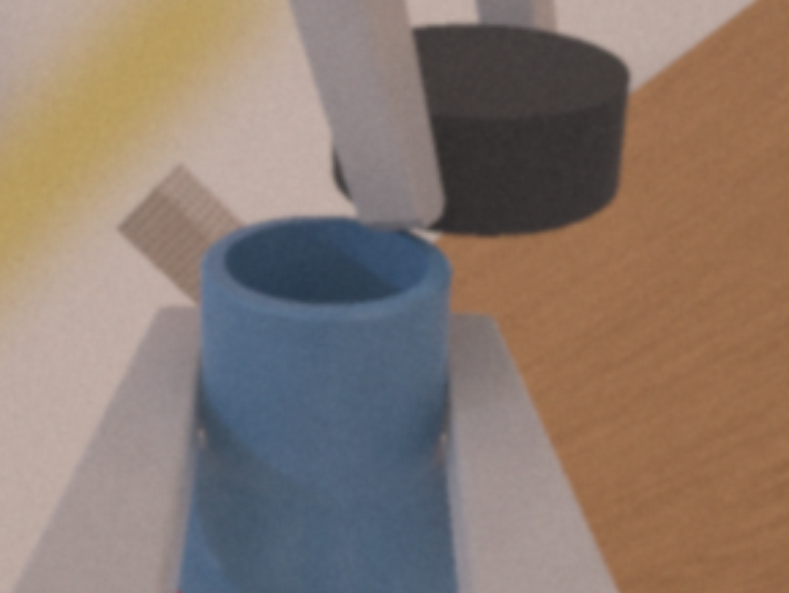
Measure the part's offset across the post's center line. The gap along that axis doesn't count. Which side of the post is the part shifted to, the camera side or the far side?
The far side, 18.2 mm.
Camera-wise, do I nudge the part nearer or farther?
nearer
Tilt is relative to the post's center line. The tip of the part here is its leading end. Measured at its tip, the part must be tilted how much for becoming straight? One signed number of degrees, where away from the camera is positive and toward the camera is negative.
-4°
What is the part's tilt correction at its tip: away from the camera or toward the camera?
The tip needs 4° toward the camera.
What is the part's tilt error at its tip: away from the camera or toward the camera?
The tip is off by 4° away from the camera.
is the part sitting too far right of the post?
yes
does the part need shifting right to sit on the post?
no
